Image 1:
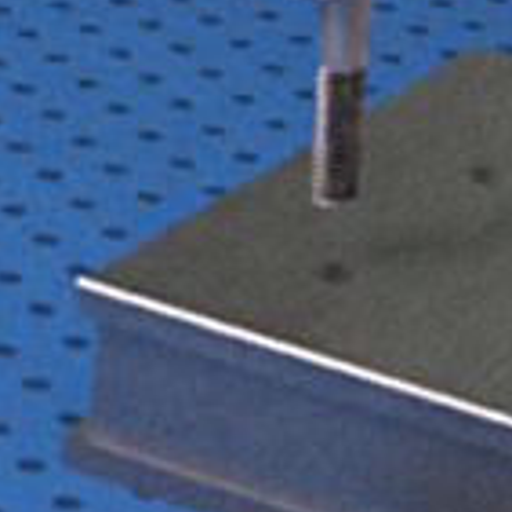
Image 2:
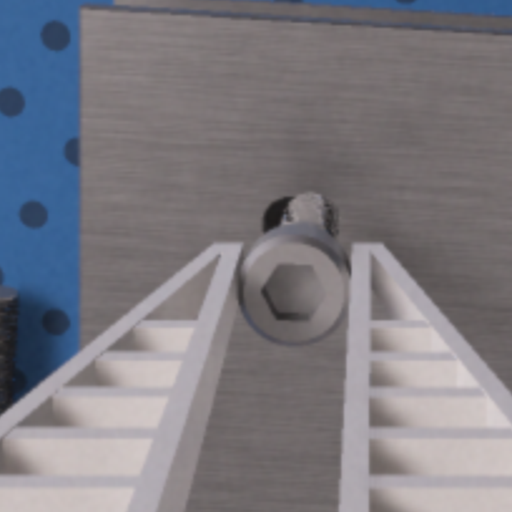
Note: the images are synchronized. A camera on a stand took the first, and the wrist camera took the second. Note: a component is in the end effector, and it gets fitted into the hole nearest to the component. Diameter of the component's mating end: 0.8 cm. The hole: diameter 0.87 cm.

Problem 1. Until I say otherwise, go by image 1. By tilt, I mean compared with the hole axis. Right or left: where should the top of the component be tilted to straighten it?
right

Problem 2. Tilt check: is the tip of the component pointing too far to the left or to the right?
right

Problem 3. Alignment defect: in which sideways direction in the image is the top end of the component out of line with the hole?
Left

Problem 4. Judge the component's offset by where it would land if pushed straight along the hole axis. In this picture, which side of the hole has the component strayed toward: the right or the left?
It has strayed toward the left.

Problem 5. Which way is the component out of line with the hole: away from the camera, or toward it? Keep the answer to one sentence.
It is out of line away from the camera.
